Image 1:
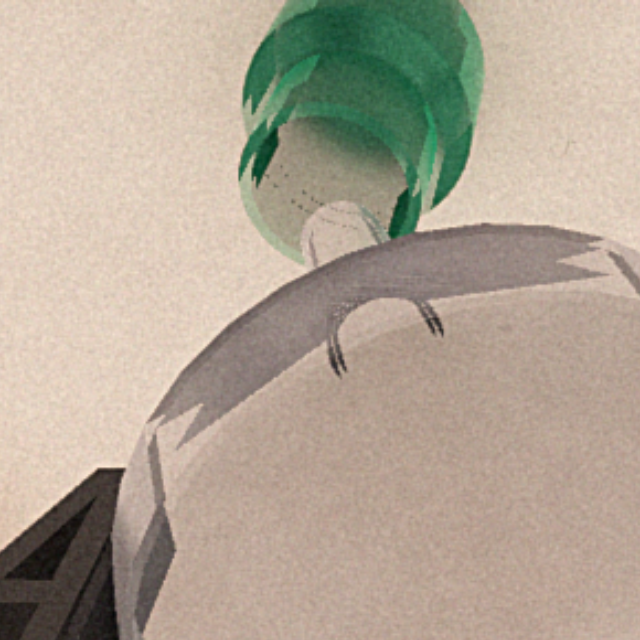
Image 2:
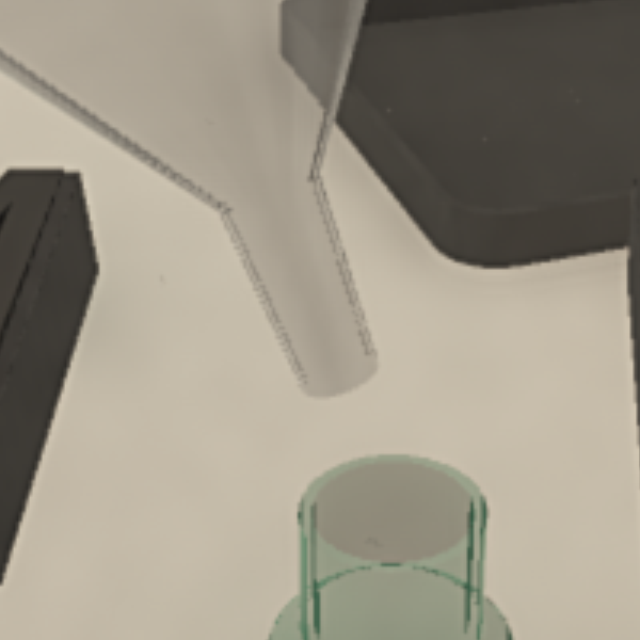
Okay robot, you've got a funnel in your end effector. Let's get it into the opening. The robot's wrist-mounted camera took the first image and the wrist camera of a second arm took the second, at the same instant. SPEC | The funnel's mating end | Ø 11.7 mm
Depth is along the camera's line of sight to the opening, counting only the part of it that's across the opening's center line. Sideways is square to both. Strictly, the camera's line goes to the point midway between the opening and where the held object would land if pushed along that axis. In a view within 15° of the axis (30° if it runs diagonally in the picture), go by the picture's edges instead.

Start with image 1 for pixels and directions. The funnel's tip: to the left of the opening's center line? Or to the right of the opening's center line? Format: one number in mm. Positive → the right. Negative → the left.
3.2
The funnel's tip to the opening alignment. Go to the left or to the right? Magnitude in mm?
left, 3.2 mm
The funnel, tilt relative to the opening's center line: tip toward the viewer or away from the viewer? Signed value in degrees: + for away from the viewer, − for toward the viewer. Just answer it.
9
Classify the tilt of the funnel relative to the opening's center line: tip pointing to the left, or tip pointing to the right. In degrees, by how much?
left, 18°
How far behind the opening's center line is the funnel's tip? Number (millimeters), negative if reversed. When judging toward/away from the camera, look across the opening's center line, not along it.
-5.8
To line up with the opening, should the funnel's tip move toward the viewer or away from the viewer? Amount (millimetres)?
away, 5.8 mm
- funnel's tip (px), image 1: [342, 240]
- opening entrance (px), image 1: [330, 191]
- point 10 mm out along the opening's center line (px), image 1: [316, 227]
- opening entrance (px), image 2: [393, 510]
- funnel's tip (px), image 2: [340, 375]
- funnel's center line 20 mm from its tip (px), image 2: [280, 220]
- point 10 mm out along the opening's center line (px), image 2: [394, 442]
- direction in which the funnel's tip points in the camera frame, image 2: [0.28, 0.87, 0.41]
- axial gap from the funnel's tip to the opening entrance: 20.8 mm
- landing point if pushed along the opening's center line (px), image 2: [340, 520]
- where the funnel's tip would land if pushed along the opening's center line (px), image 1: [370, 163]
